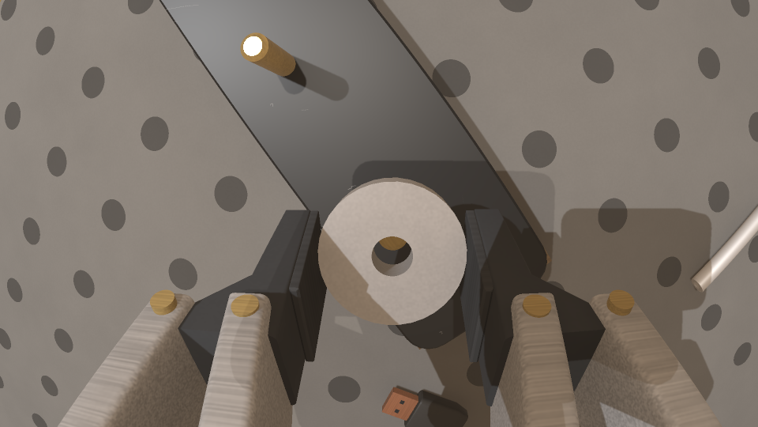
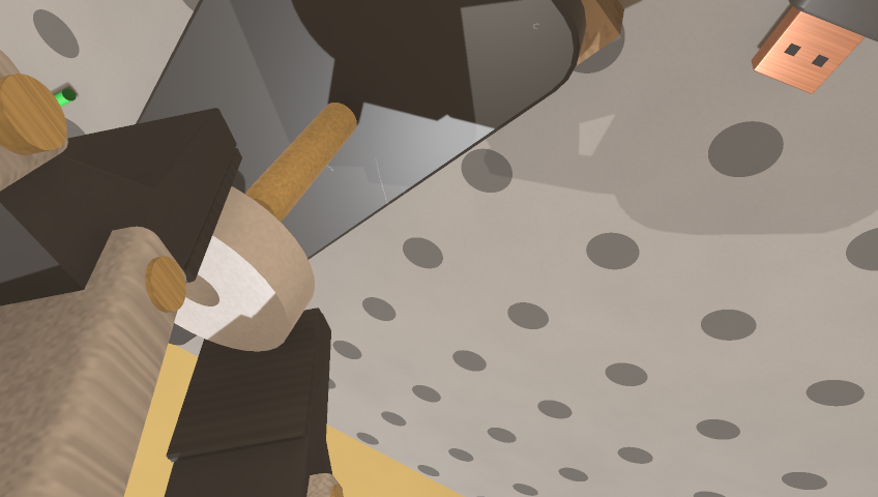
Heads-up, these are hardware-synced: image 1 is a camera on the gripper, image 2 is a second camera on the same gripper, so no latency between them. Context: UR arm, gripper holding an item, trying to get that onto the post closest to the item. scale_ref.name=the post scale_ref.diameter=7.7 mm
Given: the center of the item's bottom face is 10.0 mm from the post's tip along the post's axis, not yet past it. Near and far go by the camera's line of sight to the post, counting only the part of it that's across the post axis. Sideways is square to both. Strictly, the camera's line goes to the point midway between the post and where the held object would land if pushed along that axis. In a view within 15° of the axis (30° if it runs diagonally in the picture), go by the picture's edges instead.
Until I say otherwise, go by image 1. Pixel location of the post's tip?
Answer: [392, 236]
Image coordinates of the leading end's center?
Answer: [392, 246]
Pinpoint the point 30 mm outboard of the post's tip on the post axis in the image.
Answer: [391, 275]
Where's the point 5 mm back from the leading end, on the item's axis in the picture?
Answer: [392, 252]
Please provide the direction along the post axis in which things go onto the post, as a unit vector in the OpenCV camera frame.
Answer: [0.04, -0.18, 0.98]
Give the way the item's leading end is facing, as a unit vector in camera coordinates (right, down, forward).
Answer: [0.04, -0.18, 0.98]
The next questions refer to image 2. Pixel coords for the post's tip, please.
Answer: [261, 210]
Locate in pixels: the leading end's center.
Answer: [226, 249]
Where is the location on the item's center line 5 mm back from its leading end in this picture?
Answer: [207, 271]
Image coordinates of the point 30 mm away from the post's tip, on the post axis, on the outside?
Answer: [138, 351]
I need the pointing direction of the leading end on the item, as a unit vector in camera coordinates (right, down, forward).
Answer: [0.30, -0.68, 0.67]
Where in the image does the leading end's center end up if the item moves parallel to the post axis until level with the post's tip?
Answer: [260, 209]
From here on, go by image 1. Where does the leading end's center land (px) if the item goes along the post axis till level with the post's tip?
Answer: [393, 236]
